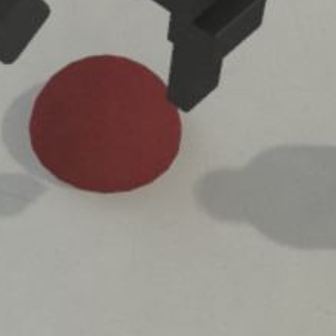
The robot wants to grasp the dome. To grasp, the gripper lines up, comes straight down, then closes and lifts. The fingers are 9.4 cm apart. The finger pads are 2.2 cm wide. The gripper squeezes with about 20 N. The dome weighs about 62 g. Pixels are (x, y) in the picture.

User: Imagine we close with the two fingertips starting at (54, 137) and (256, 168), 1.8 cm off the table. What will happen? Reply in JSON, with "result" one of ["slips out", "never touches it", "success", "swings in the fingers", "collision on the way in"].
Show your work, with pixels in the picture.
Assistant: Way in: a finger hits the dome at (55, 111).
Answer: {"result": "collision on the way in"}
